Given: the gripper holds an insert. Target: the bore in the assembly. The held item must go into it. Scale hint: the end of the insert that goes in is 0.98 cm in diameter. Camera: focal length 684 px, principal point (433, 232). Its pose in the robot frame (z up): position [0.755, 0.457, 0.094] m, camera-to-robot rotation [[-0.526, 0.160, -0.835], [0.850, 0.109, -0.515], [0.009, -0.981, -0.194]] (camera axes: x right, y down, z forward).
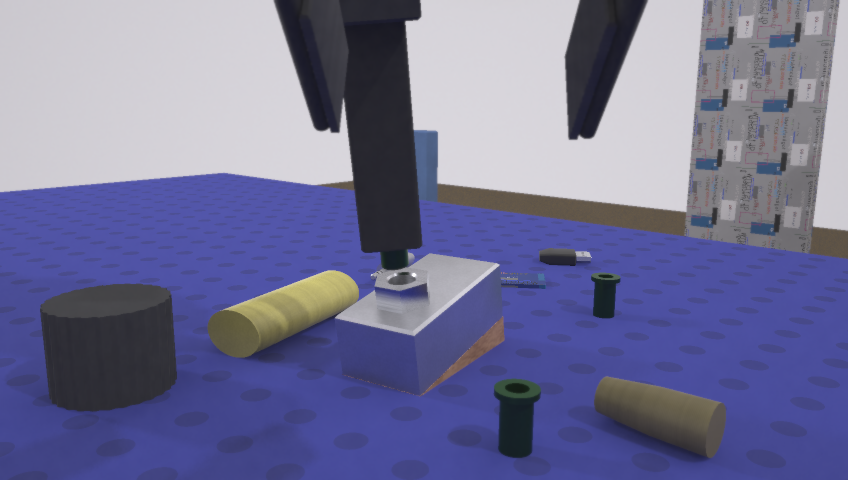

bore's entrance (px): (401, 278)
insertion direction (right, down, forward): [0.08, 0.94, 0.34]
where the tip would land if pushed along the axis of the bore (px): (396, 279)

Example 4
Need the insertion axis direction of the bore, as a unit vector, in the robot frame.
[-0.17, 0.00, -0.98]
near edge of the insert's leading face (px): (395, 270)
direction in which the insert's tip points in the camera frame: [0.06, 0.92, 0.39]
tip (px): (395, 264)

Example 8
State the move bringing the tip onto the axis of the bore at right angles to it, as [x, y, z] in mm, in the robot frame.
[-1.4, 1.1, 0.3]
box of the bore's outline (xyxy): [387, 272, 415, 284]
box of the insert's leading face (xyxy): [381, 258, 408, 270]

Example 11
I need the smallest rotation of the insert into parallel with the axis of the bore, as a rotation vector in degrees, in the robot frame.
[3, -2, 0]
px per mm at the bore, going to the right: 2.8
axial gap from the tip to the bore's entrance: 6.0 mm
